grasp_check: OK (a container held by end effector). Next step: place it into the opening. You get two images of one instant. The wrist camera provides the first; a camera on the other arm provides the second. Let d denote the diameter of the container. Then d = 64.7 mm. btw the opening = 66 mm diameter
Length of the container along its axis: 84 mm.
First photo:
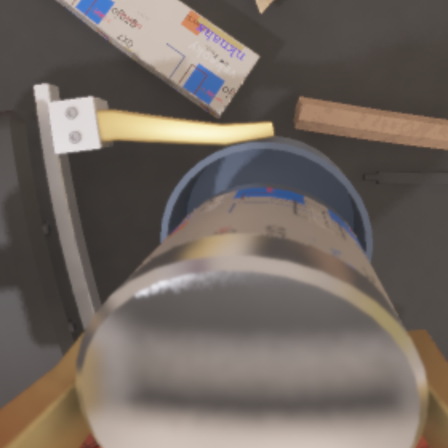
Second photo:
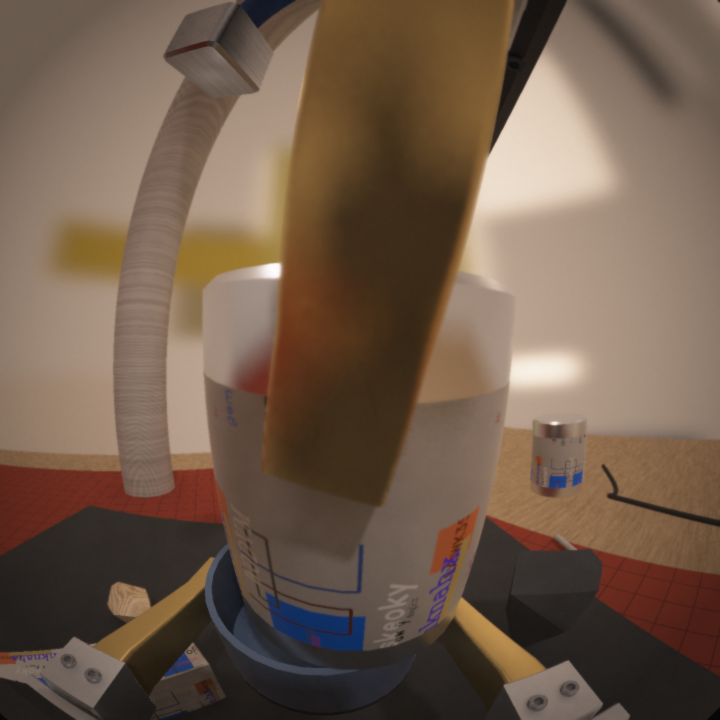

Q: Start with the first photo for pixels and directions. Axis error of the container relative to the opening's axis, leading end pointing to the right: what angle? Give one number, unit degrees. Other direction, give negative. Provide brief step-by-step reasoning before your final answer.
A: Leading end at (266, 275)
50 mm back along its center line: (257, 340)
If it were straight, that would be at (257, 340)
The difference has a component of 0.0 px to the right
At about 4.26 px/mm, that's 0.0 / 4.26 = 0.0 mm
Its rear end leans asin(0.0 / 50) = 0° that way
Answer: 0
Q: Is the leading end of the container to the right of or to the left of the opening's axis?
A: Right
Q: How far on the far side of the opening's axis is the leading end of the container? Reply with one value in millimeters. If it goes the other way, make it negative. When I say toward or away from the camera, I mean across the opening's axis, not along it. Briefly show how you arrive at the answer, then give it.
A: The first photo: leading end at (266, 275), opening at (265, 246)
The second photo: leading end at (351, 582), opening at (318, 577)
Let g be the gap along the axis, d the offset away from the first photo's camera, and s the offset to the right in the first photo
s ≈ 1.8 mm
In the first photo it looks 9.8 mm out along the axis: 0.28 g + 0.96 d - 0.02 s = 9.8
In the second photo it looks -2.1 mm out along the axis: 0.67 g - 0.33 d + 0.67 s = -2.1
Solving: g = 0.1 mm, d = 10.2 mm
Answer: 10.2
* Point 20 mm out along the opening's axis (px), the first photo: (262, 264)
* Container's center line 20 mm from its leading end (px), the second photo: (352, 536)
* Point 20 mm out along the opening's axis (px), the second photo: (315, 531)
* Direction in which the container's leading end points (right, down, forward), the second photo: [-0.03, 0.99, 0.13]
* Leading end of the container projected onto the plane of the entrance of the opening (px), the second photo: (351, 582)
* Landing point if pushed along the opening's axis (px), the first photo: (266, 275)
